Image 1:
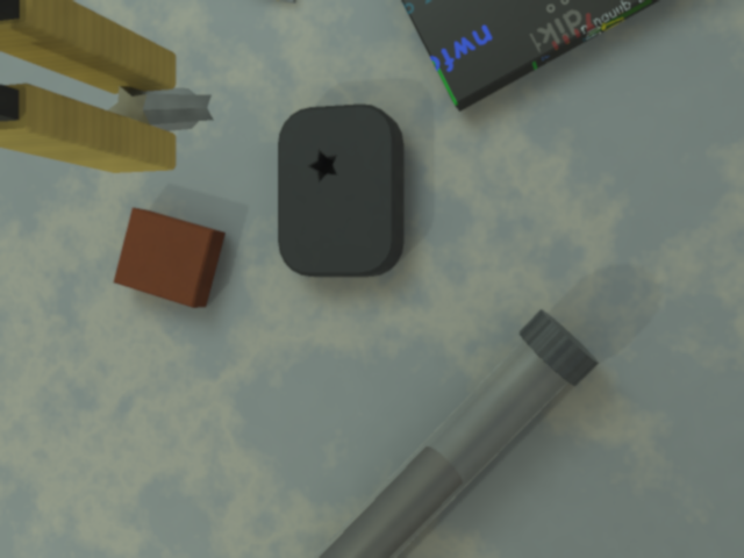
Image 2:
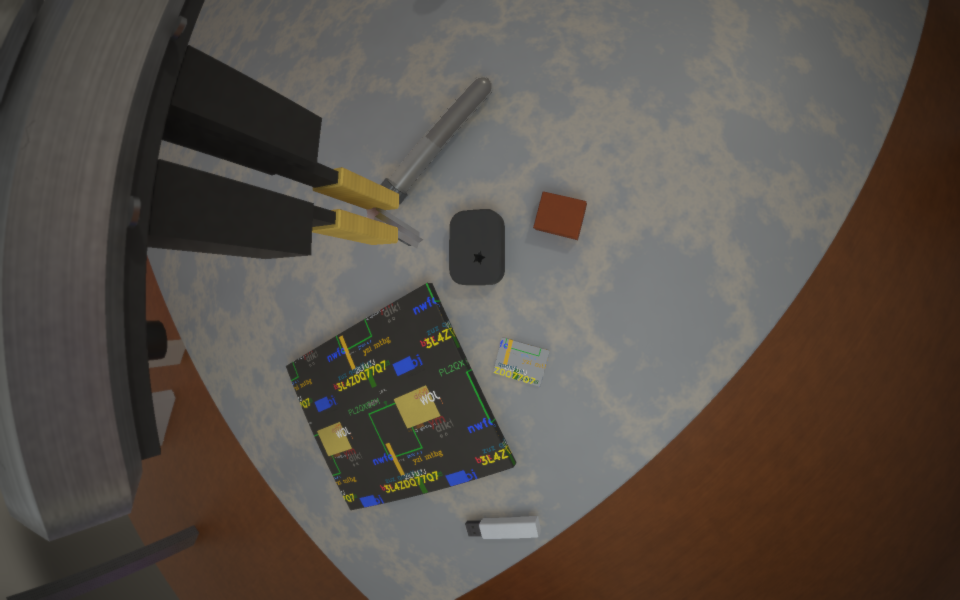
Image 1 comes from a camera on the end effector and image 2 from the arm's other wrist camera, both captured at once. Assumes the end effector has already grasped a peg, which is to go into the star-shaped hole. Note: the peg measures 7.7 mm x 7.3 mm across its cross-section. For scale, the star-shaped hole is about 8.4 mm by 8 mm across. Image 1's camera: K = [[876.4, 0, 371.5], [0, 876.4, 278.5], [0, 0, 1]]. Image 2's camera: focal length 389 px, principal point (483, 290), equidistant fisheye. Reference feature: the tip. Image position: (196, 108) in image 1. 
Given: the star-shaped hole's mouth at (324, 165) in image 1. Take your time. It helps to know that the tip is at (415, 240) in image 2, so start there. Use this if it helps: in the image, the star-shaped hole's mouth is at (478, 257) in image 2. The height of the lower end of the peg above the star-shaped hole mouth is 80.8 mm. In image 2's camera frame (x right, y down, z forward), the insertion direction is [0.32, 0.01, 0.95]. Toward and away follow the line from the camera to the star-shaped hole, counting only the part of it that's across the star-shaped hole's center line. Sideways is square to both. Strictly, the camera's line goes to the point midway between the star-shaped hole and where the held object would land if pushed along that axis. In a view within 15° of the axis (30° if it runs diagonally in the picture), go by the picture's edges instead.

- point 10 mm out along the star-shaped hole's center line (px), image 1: (312, 160)
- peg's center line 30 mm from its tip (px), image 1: (130, 110)
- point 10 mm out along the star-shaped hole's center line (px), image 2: (473, 256)
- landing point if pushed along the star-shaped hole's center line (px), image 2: (477, 257)
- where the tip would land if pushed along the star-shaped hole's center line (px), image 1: (327, 166)

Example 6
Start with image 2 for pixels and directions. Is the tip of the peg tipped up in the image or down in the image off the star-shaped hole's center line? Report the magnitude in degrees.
down, 10.0 degrees

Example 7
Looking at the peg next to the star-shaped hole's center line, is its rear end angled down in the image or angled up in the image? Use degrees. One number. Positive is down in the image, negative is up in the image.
-10.0

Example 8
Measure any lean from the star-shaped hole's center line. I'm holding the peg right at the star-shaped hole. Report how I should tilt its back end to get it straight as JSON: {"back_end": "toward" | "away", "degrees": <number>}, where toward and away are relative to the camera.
{"back_end": "toward", "degrees": 9.4}

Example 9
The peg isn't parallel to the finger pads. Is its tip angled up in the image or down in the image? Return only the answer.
down

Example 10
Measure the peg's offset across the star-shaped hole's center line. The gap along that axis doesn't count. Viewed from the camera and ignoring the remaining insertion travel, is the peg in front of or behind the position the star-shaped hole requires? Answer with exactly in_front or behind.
behind

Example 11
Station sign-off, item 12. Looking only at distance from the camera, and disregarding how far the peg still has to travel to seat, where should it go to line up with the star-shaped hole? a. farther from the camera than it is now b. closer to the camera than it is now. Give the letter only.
b
